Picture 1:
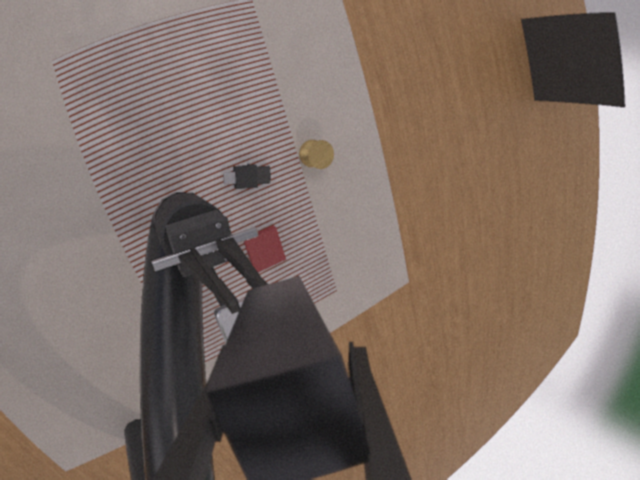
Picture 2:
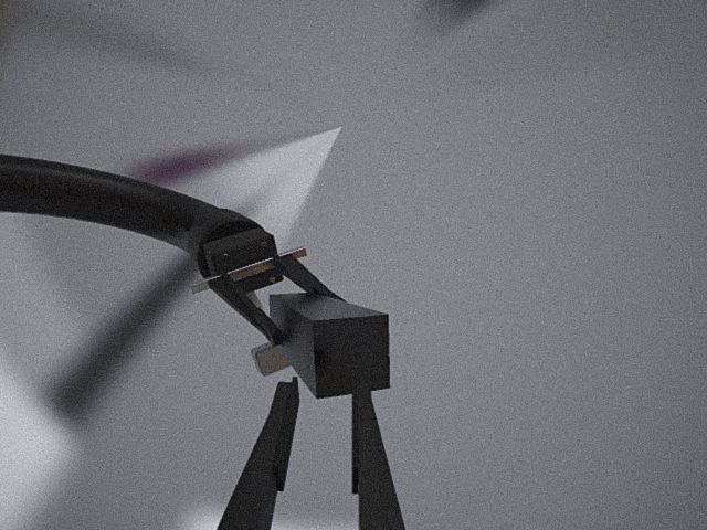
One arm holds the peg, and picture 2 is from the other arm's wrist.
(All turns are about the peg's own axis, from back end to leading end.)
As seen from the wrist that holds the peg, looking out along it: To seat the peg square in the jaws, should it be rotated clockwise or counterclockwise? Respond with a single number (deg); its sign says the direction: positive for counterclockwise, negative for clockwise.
-16

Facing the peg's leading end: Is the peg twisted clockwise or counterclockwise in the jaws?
Clockwise
